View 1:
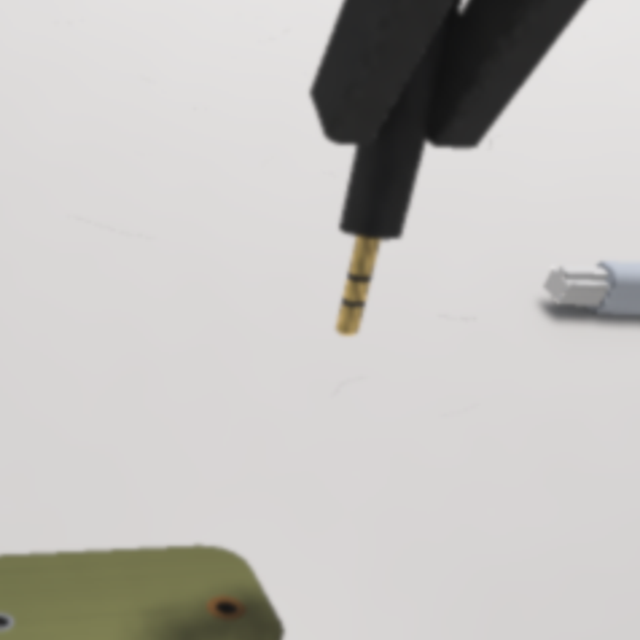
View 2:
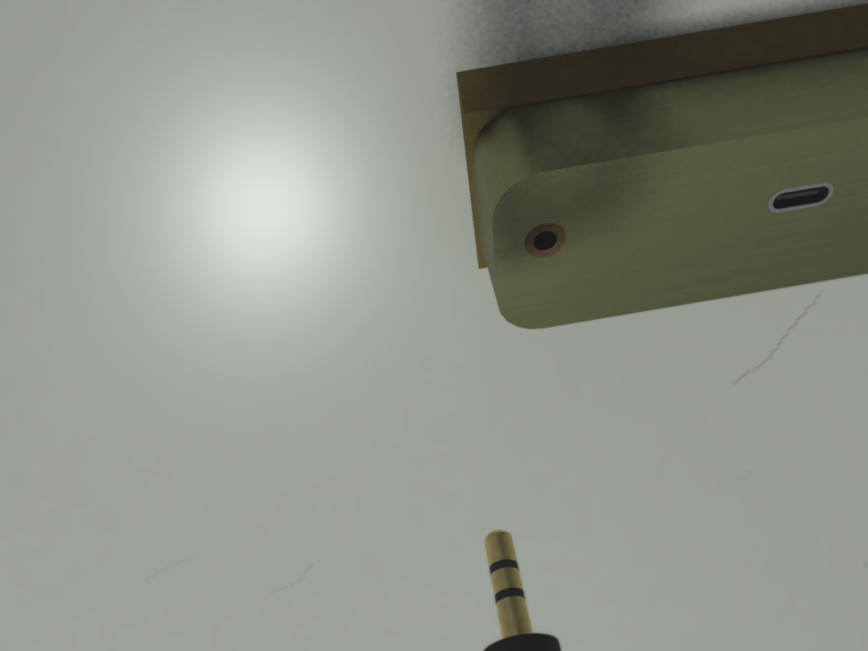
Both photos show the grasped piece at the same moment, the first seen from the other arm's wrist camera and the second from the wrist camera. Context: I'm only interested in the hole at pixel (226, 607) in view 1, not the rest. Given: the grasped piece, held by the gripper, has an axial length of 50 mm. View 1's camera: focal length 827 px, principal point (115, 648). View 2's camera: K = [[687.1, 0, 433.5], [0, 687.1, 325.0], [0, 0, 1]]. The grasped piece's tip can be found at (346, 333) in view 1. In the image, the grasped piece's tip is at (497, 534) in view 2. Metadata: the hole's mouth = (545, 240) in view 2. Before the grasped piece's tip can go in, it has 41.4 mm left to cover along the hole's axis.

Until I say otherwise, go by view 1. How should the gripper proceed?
Move the grasped piece 9.5 mm left and 17.4 mm to the near side. Then slide it straight in.
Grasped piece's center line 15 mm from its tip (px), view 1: (371, 224)
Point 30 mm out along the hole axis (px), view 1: (256, 441)
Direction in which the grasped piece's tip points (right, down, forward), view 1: [-0.06, 0.77, 0.63]
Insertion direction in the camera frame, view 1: [-0.06, 0.77, 0.63]
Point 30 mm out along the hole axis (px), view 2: (601, 385)
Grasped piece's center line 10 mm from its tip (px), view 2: (513, 613)
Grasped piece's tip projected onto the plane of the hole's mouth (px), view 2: (451, 311)
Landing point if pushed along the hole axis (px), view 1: (291, 564)
